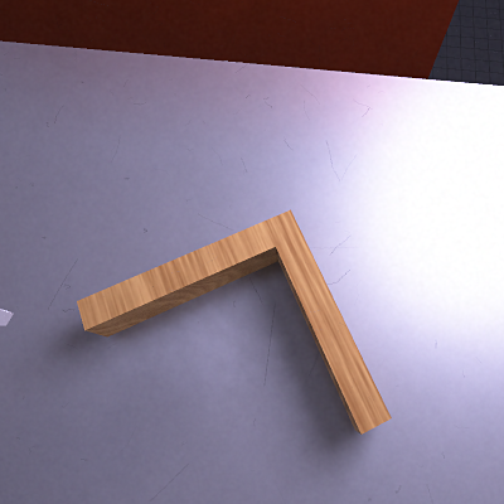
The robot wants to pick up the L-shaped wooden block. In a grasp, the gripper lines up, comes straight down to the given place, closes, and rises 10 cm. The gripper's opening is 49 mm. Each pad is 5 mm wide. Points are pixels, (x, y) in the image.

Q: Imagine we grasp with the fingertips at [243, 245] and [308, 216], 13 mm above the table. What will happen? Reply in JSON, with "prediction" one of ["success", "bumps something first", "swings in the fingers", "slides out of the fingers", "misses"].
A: {"prediction": "bumps something first"}
